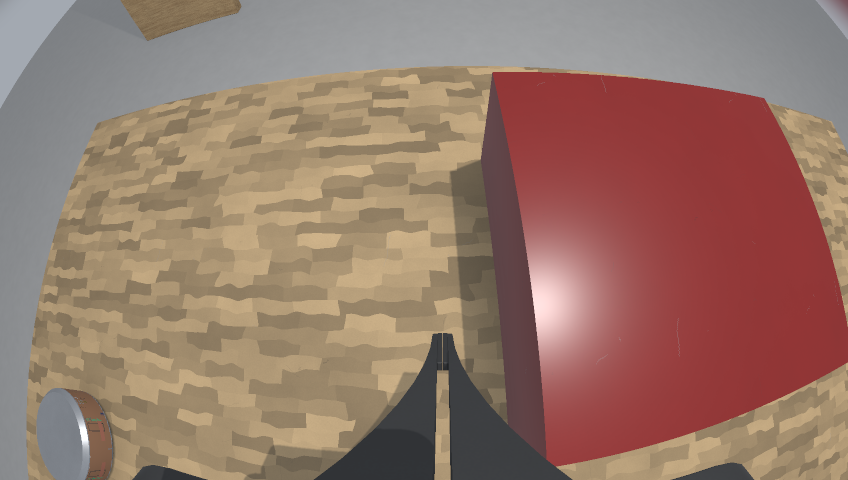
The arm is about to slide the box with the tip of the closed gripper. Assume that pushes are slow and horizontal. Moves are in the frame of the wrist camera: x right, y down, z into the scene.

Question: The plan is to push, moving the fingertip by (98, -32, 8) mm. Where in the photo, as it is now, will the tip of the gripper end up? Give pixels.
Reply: (633, 261)

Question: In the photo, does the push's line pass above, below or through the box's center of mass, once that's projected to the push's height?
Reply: Through it

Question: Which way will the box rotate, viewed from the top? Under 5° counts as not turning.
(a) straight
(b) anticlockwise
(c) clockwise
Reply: a

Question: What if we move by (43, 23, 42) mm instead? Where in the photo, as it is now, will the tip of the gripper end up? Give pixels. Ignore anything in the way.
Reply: (513, 355)

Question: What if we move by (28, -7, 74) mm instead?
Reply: (480, 296)

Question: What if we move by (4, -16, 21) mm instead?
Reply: (448, 294)

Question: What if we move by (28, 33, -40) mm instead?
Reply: (522, 443)

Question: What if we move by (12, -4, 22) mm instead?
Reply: (465, 317)

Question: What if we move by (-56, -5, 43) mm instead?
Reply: (338, 307)

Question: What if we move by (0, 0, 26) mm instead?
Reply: (440, 324)

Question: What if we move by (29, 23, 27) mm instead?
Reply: (493, 363)
